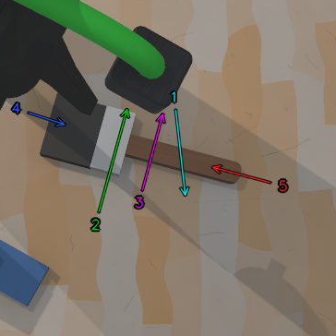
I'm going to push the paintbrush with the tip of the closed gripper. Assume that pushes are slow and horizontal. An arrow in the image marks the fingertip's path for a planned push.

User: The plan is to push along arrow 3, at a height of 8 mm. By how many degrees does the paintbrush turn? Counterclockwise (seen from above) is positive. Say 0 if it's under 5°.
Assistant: 36

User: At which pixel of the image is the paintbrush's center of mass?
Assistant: (121, 143)

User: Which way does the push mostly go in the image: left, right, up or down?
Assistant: up
